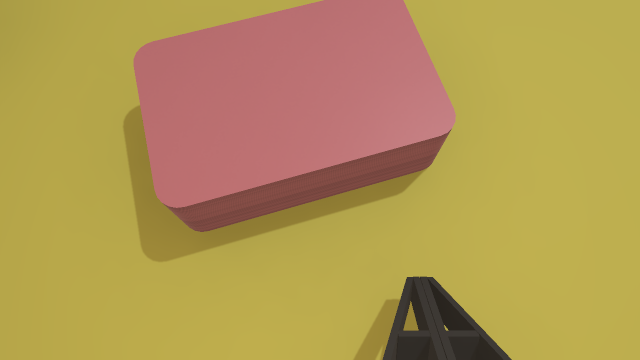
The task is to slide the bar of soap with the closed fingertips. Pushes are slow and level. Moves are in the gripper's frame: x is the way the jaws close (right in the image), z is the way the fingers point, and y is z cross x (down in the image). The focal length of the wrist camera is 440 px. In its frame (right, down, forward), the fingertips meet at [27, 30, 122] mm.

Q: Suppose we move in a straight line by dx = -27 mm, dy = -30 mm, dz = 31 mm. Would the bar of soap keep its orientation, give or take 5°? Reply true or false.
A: true
